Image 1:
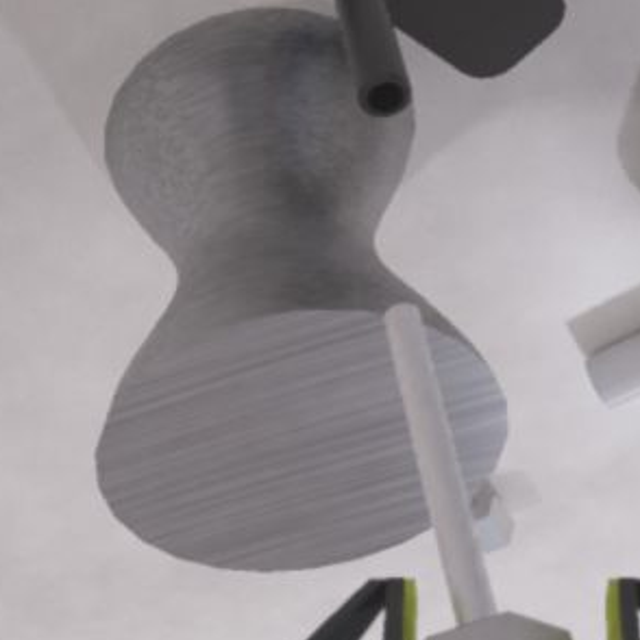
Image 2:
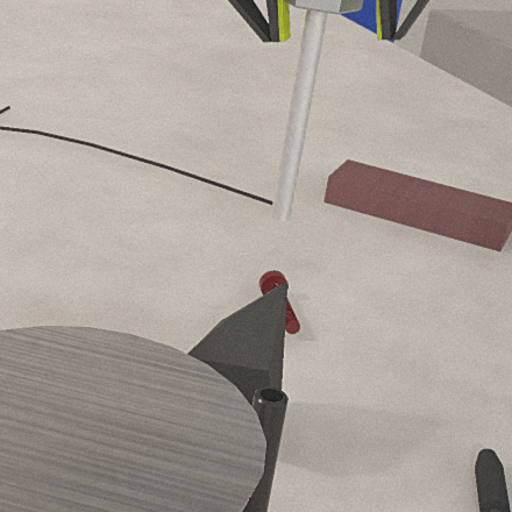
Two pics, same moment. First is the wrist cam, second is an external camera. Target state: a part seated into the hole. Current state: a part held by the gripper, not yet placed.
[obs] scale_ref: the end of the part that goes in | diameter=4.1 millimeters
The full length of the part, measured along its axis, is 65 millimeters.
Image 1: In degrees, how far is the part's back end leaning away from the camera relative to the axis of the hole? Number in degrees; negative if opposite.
0
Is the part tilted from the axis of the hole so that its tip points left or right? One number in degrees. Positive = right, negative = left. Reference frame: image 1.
-1
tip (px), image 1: (401, 315)
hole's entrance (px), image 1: (385, 97)
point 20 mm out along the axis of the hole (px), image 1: (408, 183)
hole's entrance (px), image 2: (271, 395)
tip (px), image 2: (280, 217)
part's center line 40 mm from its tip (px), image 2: (314, 25)
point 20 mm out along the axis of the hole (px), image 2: (285, 317)
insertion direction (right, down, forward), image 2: [-0.11, 0.89, 0.44]
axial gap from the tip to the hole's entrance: 42.6 mm
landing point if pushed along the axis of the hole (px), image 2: (251, 390)
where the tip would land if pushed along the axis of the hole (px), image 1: (353, 106)
